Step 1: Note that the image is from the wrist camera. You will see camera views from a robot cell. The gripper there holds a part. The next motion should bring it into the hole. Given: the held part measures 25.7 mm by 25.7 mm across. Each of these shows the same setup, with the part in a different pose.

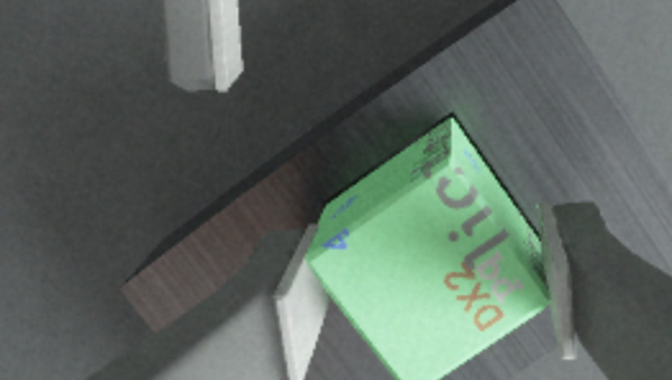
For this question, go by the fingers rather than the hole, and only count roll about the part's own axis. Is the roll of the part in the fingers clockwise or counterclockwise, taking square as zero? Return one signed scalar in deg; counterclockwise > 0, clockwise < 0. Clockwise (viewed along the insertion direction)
29.6
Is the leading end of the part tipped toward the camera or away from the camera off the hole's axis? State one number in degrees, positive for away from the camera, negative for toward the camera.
0.5
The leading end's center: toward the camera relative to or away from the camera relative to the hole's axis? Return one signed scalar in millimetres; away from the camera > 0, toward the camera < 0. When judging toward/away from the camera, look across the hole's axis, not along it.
0.0
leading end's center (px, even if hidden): [432, 221]

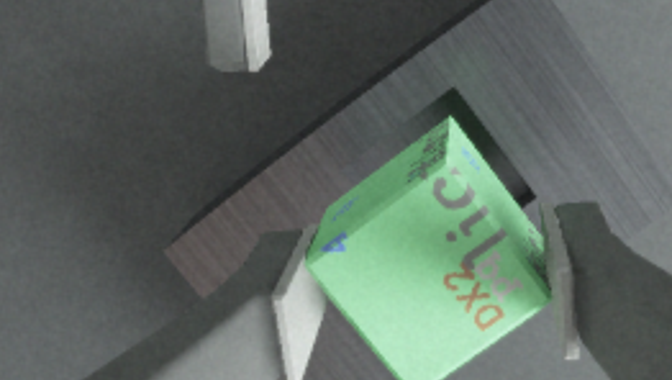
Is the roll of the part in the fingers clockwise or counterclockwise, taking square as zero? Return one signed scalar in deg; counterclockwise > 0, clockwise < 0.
31.2
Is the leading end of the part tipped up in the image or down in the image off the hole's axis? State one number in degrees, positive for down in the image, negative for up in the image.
0.1
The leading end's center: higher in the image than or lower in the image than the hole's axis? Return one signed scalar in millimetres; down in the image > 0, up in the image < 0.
0.0
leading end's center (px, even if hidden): [435, 221]

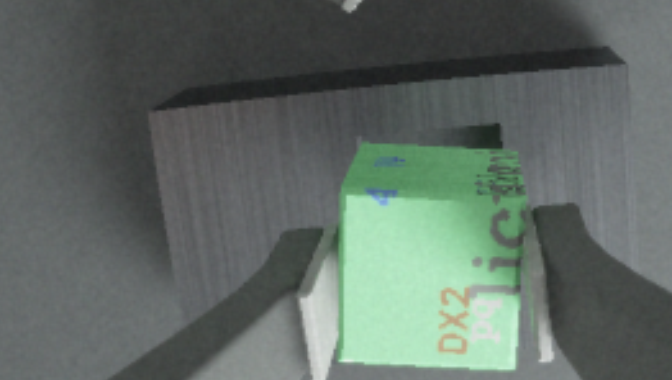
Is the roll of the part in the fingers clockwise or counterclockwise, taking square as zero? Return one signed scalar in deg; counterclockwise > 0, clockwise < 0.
-8.7
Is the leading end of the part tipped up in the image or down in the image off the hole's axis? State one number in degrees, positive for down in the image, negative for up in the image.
0.0
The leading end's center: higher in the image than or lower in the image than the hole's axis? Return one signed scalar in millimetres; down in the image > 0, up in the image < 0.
-2.0
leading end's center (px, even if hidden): [435, 220]

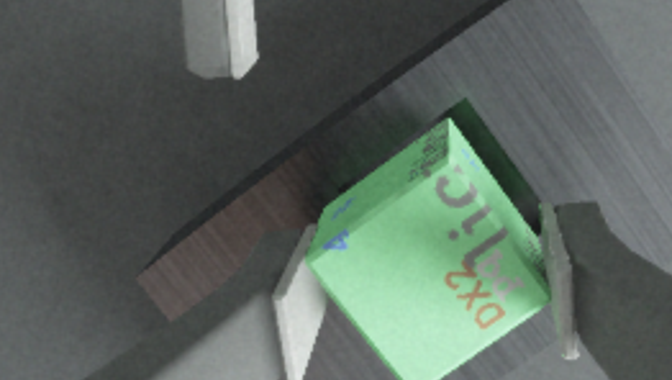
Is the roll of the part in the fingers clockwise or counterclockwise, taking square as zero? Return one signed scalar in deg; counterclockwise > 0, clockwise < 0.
30.4
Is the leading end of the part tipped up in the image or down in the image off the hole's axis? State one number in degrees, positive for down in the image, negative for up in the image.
0.6
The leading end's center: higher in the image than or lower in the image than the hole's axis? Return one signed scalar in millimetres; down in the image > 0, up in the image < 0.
2.0
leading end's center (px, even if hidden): [431, 222]

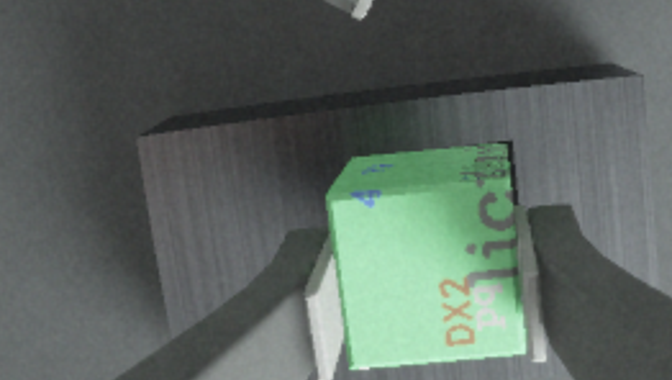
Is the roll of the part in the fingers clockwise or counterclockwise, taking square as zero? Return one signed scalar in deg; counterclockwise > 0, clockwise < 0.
0.1
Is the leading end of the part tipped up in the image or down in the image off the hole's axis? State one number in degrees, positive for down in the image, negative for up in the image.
-0.4
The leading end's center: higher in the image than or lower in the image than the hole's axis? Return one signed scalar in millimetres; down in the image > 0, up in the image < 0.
-2.1
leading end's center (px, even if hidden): [436, 224]

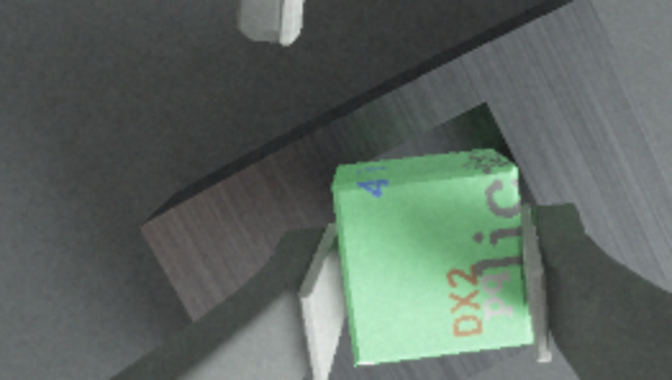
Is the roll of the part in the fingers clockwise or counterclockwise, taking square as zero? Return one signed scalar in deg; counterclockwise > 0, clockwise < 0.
0.4
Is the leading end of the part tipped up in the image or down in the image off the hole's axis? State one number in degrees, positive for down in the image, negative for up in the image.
4.8
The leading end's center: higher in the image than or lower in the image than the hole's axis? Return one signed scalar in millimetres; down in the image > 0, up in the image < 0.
2.6
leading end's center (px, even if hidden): [422, 232]

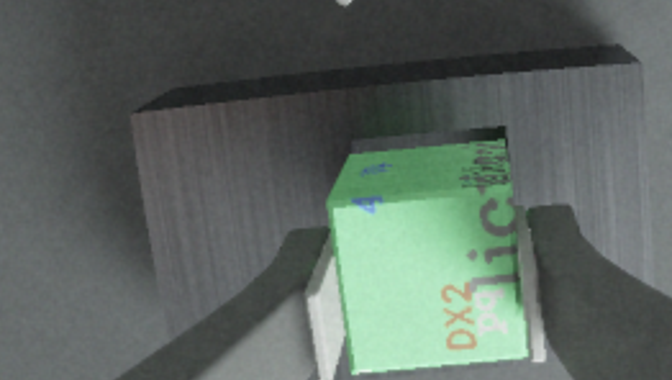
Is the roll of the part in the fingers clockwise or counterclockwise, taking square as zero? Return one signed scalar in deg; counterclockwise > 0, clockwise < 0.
0.0
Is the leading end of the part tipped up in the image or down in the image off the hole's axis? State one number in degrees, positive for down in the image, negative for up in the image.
0.0
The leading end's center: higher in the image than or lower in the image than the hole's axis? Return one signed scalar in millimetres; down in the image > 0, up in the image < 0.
0.0
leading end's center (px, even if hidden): [434, 220]

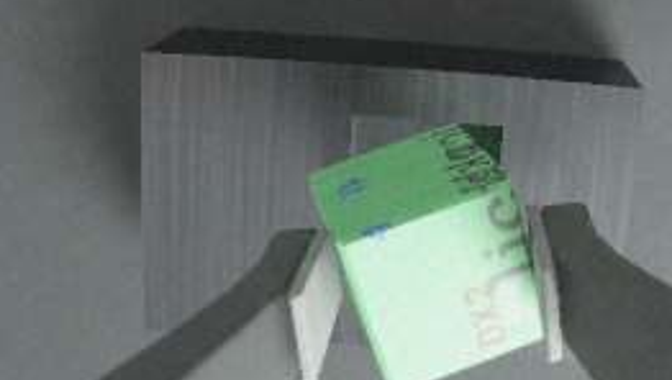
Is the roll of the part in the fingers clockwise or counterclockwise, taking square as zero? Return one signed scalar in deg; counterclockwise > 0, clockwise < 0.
10.0
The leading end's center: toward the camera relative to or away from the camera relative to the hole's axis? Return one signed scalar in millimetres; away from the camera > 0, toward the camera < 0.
-0.1
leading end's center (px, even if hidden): [402, 216]
